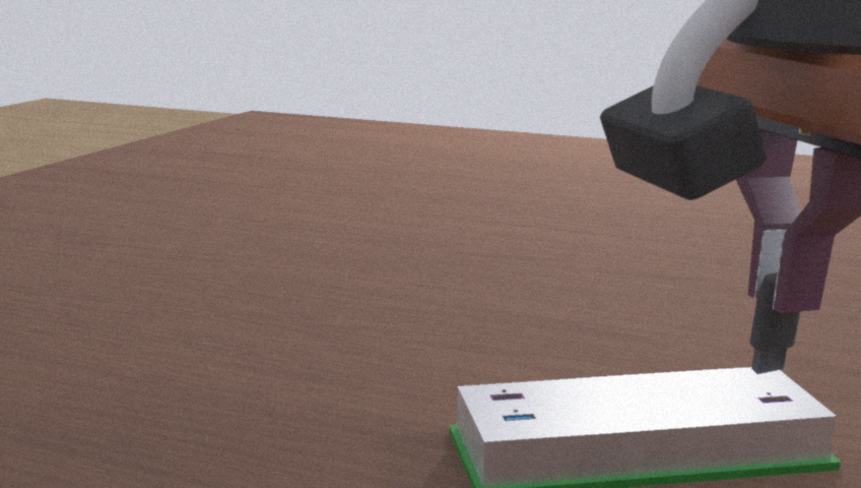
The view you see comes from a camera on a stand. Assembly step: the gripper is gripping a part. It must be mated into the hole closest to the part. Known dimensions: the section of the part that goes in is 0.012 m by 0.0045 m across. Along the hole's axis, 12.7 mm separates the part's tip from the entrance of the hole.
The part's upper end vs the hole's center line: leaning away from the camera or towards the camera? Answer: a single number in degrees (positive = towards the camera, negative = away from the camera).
12
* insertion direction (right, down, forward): [-0.01, 0.96, 0.28]
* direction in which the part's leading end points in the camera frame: [0.00, 0.88, 0.48]
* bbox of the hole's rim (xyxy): [757, 395, 792, 403]
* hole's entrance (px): (775, 399)

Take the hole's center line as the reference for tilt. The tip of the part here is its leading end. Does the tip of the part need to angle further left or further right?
Further right

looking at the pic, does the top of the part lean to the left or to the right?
right
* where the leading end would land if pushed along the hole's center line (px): (763, 399)
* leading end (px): (767, 369)
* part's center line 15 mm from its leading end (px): (772, 337)

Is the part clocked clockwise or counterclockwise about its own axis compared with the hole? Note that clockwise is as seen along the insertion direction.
counterclockwise
